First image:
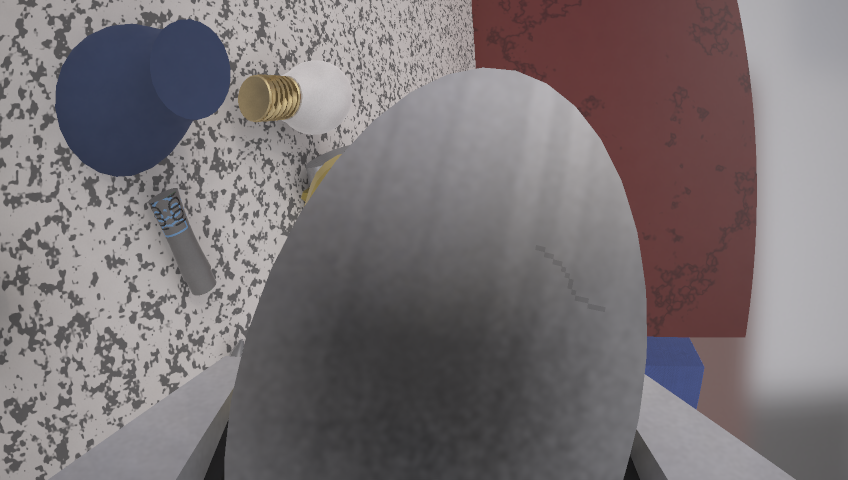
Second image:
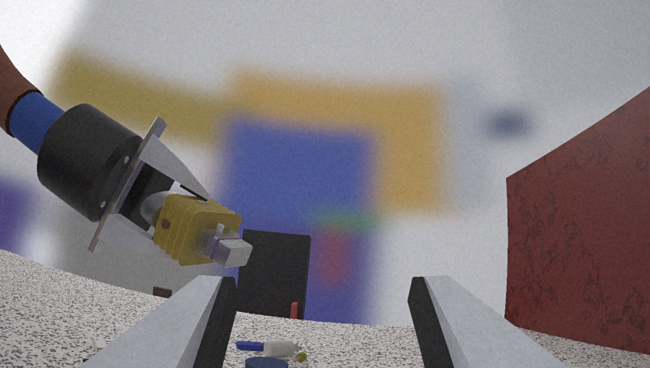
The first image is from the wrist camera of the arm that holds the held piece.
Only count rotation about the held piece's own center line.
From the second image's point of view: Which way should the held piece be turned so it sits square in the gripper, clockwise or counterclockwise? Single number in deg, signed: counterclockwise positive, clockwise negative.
-13
